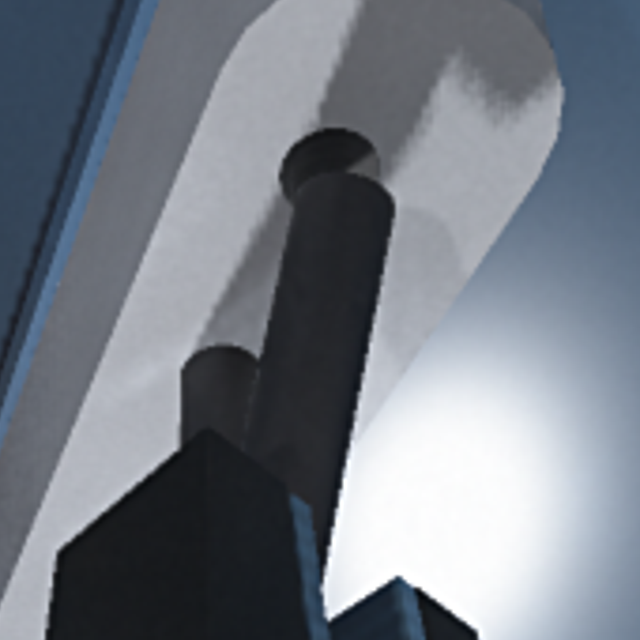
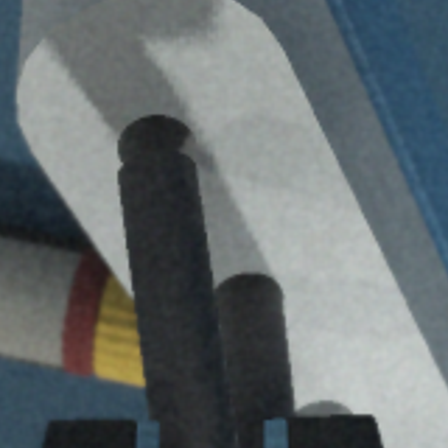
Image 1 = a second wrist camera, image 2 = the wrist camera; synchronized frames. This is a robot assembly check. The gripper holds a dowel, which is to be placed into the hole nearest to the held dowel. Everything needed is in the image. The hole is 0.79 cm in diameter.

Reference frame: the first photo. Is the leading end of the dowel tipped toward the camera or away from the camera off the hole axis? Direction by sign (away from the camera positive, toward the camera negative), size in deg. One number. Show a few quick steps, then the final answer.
Leading end at (344, 205)
20 mm back along its center line: (296, 441)
If it were straight, that would be at (360, 388)
The difference has a component of 59.2 px away from the camera
At about 10.51 px/mm, that's 59.2 / 10.51 = 5.6 mm
Its rear end leans asin(5.6 / 20) = 16° that way, so its leading end points toward the camera
Answer: -16
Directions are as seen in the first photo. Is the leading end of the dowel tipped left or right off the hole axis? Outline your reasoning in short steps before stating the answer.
Leading end at (344, 205)
20 mm back along its center line: (296, 441)
If it were straight, that would be at (360, 388)
The difference has a component of 69.5 px left
At about 14.64 px/mm, that's 69.5 / 14.64 = 4.7 mm
Its rear end leans asin(4.7 / 20) = 14° that way, so its leading end points right
Answer: Right
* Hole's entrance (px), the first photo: (329, 173)
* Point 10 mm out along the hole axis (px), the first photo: (335, 254)
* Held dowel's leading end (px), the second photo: (157, 172)
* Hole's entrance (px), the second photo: (157, 148)
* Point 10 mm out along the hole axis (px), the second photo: (159, 213)
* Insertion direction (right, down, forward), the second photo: [-0.04, -0.76, 0.65]
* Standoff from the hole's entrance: 5.5 mm
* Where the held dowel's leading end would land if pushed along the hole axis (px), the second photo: (155, 137)
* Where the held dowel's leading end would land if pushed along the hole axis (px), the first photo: (341, 162)
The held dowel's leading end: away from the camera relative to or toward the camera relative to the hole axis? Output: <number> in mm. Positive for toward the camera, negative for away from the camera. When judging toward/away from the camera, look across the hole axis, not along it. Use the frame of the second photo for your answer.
1.3
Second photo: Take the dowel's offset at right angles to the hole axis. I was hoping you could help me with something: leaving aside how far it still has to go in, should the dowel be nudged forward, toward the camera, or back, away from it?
back
